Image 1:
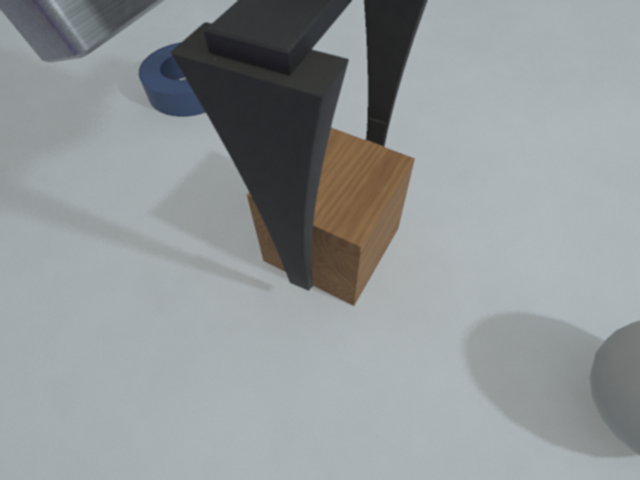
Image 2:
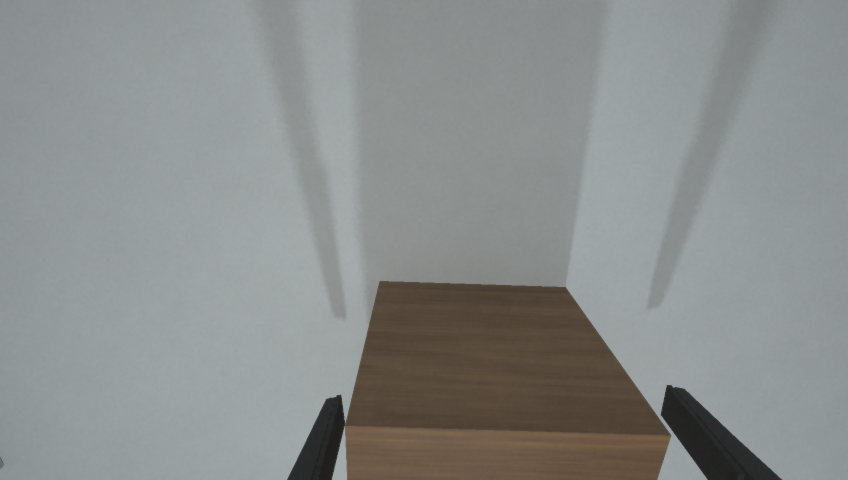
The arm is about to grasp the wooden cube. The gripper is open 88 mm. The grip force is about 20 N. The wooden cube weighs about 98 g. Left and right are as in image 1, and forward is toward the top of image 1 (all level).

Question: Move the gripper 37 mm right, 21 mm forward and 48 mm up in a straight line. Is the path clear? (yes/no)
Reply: no
